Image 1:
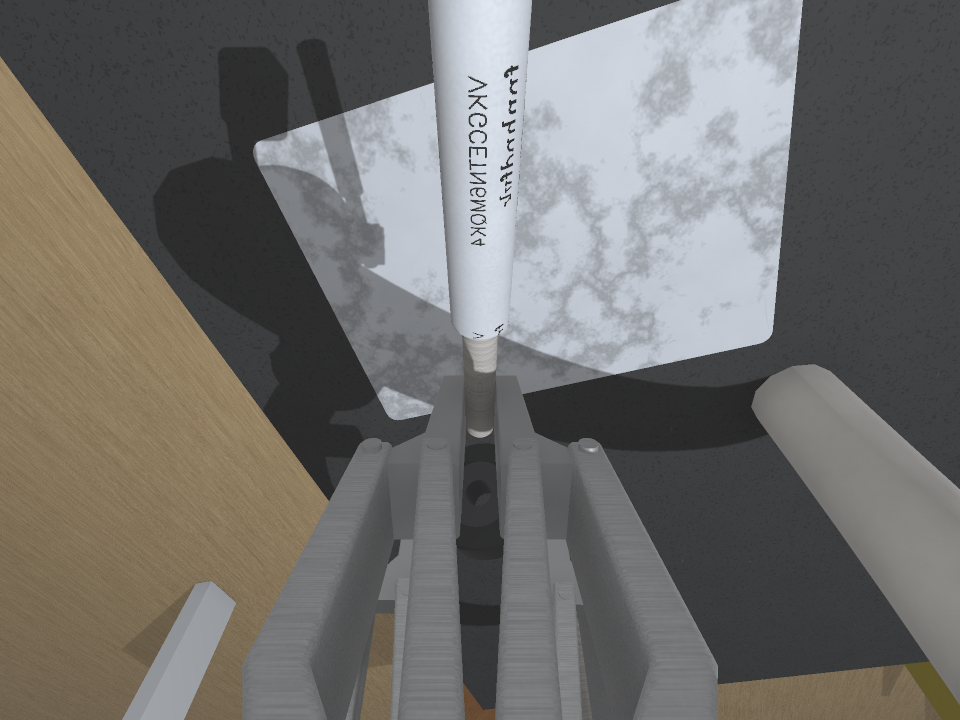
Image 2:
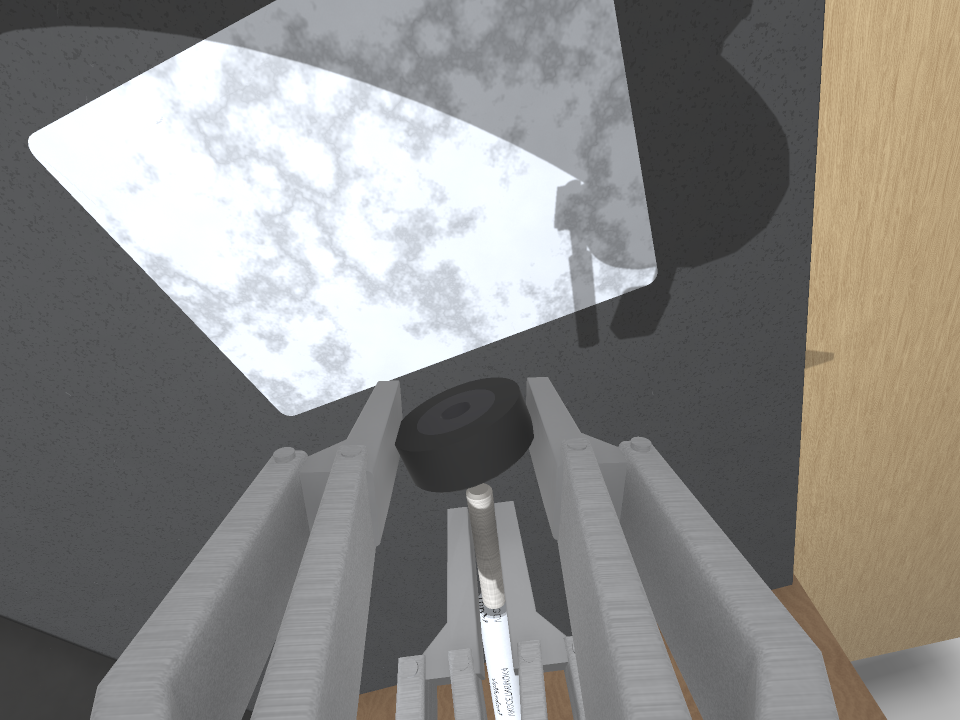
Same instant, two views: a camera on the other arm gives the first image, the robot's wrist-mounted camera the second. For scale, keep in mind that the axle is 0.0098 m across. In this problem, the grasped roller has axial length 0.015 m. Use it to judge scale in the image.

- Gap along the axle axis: 25.1 mm
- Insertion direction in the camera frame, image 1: [0.00, -0.62, -0.78]
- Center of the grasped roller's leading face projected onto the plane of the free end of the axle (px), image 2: (482, 513)
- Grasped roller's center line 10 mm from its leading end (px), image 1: (484, 501)
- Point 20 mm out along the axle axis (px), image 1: (479, 453)
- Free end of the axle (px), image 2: (478, 488)
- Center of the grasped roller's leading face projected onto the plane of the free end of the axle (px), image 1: (477, 463)
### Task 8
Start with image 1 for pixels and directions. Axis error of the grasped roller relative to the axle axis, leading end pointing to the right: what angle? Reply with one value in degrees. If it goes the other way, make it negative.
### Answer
-14
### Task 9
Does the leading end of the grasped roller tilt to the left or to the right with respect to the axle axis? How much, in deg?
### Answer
Left, 14 degrees
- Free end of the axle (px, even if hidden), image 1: (479, 427)
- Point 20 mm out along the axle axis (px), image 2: (471, 441)
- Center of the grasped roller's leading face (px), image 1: (478, 492)
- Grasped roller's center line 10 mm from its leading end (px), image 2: (461, 423)
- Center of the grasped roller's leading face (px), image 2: (473, 450)
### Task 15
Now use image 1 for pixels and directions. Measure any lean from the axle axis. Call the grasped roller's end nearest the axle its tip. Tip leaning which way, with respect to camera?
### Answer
Toward the camera.
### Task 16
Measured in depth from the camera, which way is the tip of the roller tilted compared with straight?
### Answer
Toward the camera
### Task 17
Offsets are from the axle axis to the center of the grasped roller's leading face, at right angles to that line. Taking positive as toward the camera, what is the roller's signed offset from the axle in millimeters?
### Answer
+14.0 mm
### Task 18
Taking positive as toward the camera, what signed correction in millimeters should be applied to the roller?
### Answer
-14.0 mm
